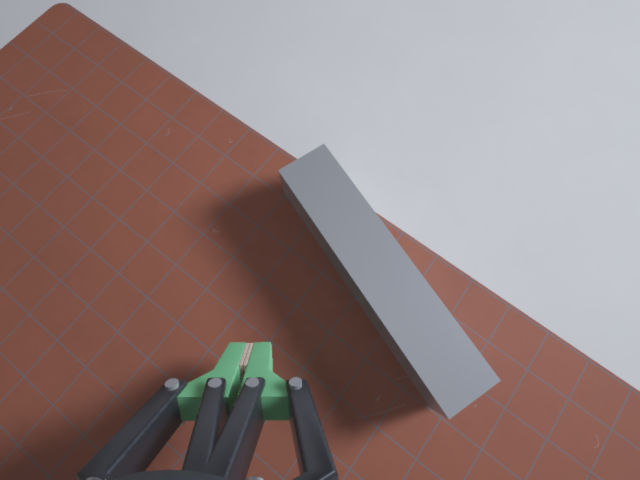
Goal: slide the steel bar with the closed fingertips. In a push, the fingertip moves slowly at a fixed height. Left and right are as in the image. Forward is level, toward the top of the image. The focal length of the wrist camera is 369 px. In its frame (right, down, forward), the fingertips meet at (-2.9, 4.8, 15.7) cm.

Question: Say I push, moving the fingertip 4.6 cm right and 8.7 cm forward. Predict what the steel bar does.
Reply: It slides, and turns clockwise by about 30° (seen from above).
